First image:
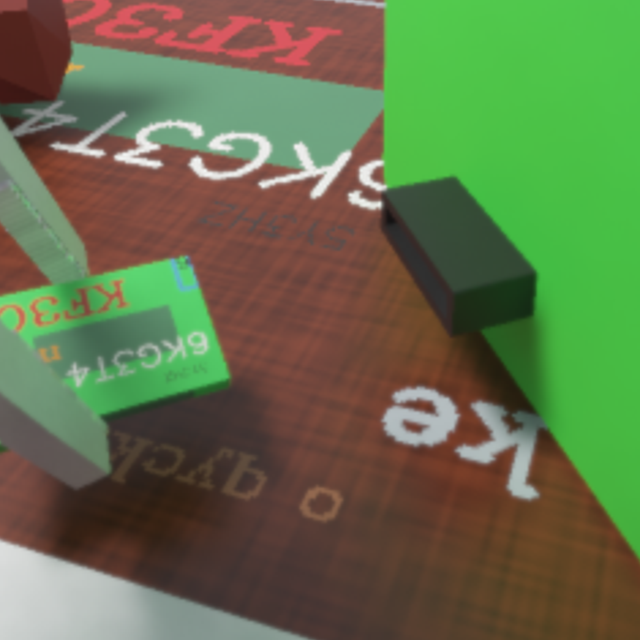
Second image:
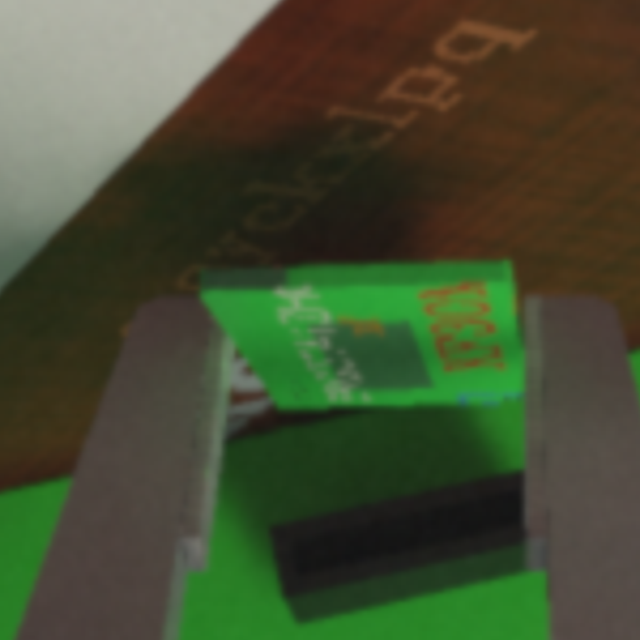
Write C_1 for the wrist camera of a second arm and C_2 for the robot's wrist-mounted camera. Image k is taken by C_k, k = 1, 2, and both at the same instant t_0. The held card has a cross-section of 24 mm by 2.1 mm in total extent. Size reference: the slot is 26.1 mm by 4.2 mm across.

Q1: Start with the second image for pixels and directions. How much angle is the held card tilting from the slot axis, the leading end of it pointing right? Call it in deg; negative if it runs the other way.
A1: 4.4

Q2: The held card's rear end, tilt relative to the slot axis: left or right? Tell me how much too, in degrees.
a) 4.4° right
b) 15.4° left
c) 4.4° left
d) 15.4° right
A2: c

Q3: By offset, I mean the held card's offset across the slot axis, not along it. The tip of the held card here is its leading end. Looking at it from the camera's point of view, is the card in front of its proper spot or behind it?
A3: behind

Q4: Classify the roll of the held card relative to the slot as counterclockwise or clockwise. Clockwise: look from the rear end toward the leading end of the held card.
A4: Clockwise

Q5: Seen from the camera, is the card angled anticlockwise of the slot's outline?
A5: No

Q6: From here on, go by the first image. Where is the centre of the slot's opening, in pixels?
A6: (413, 257)

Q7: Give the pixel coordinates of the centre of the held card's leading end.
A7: (208, 317)

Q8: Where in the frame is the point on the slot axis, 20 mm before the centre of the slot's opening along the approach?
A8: (291, 284)

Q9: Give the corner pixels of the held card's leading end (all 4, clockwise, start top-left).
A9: (188, 255), (230, 377), (230, 387), (188, 264)

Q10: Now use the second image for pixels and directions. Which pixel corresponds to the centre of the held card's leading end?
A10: (405, 394)

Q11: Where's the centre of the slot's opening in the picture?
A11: (409, 531)

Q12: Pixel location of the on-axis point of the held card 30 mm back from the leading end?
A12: (357, 285)

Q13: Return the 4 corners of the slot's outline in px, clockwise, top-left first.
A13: (289, 540), (520, 487), (529, 523), (297, 576)

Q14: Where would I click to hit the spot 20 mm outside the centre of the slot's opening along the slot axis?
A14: (399, 480)

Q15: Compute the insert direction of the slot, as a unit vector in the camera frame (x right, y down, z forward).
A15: [0.01, 0.38, 0.92]

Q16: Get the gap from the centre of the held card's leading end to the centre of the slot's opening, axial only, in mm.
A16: 32 mm

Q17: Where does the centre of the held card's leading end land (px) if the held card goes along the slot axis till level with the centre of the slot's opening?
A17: (421, 490)

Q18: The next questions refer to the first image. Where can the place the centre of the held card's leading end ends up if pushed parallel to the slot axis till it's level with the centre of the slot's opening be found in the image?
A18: (407, 272)
